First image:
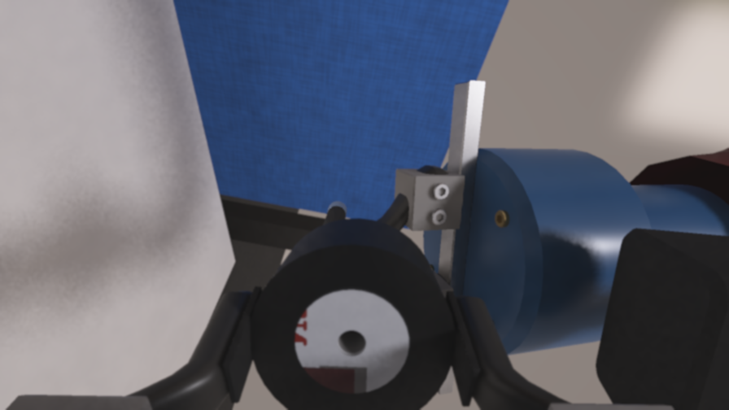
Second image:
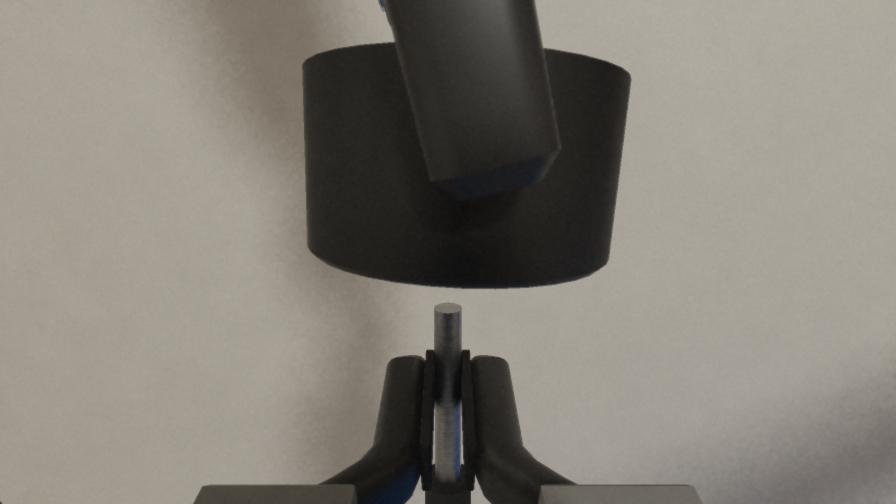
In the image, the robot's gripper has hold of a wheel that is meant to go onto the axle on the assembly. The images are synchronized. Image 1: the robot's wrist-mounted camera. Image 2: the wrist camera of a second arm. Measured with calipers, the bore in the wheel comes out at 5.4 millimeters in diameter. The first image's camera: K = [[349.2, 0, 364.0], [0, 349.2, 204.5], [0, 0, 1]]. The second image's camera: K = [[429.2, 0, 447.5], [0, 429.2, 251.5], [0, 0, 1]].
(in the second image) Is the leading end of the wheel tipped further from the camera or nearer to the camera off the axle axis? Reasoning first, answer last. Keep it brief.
If it were straight, the wheel would be seen about 76° from end-on
It's seen about 78° from end-on
Its rear end leans 78 - 76 = 2° further from the camera, so its leading end points nearer to the camera
Final answer: nearer
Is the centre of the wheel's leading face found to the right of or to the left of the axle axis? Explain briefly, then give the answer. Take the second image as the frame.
Leading end at (457, 248), axle at (448, 307)
Gap along the axis ≈ 12.6 mm
Pushed straight on, it lands at (456, 333)
Its miss has a component of 8.7 px to the right
Scale that way ≈ 6.49 px/mm
Offset = 8.7 / 6.49 = 1.3 mm
Final answer: right
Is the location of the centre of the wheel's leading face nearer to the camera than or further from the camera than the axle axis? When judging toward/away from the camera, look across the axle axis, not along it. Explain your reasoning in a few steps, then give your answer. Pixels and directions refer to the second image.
The second image: leading end at (457, 248), axle at (448, 307)
The first image: leading end at (356, 293), axle at (321, 275)
Let g be the gap along the axis, d the offset away from the second image's camera, and s the offset to the right in the second image
s ≈ 1.3 mm
In the second image it looks 8.0 mm out along the axis: 0.93 g + 0.37 d = 8.0
In the first image it looks 9.5 mm across the axis (right is positive): -0.98 d - 0.21 s = 9.5
Solving: g = 12.6 mm, d = -10.0 mm
Final answer: nearer
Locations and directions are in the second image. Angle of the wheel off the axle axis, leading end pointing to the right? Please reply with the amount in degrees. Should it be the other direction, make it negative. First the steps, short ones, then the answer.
Leading end at (457, 248)
10 mm back along its center line: (460, 173)
If it were straight, that would be at (457, 173)
The difference has a component of 3.2 px to the right
At about 7.69 px/mm, that's 3.2 / 7.69 = 0.4 mm
Its rear end leans asin(0.4 / 10) = 2° that way, so its leading end points to the left
Final answer: -2
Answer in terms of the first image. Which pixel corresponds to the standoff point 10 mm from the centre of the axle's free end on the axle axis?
(317, 292)
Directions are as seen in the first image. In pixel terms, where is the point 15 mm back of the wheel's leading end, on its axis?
(353, 325)
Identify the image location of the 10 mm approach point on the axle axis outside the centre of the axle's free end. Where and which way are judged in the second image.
(448, 249)
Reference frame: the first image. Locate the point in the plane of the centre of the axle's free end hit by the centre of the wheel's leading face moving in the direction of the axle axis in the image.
(357, 272)
